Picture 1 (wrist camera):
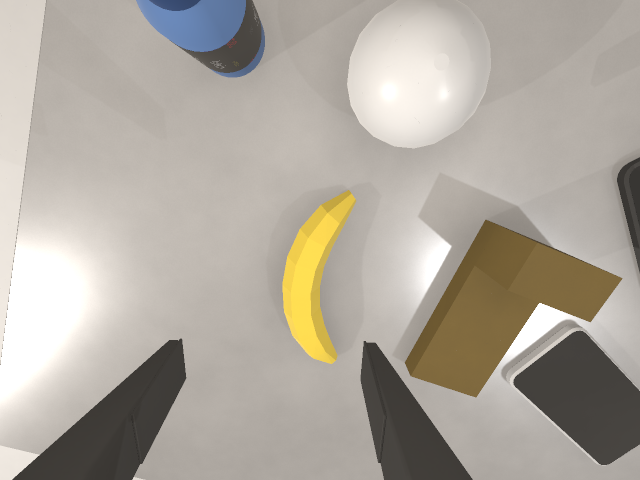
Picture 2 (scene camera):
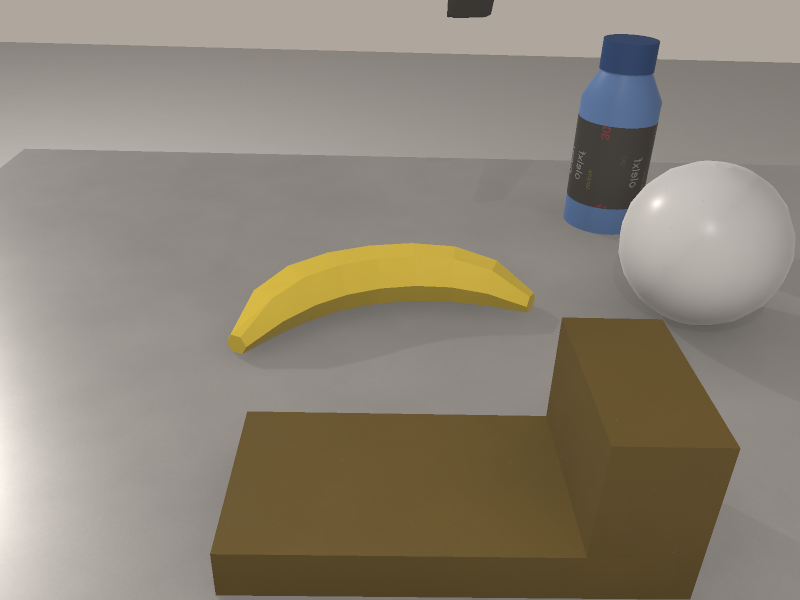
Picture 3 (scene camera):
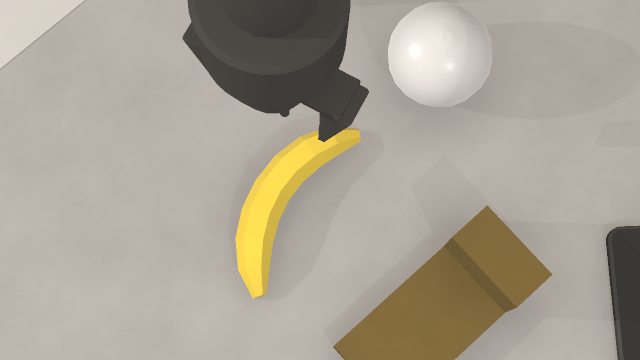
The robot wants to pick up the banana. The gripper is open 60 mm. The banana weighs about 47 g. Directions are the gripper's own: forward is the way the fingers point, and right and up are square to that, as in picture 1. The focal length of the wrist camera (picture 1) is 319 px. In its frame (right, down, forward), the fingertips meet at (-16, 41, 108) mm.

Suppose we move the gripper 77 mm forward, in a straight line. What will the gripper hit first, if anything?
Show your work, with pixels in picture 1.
Path of the gripper's tip: (274, 359) to (288, 270)
Height above the table: 126 mm to 49 mm
Nothing is in the way.
Answer: Nothing

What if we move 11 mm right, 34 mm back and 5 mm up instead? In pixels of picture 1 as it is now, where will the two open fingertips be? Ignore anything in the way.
(175, 436) and (429, 436)

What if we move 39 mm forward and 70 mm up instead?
(205, 141) and (359, 147)
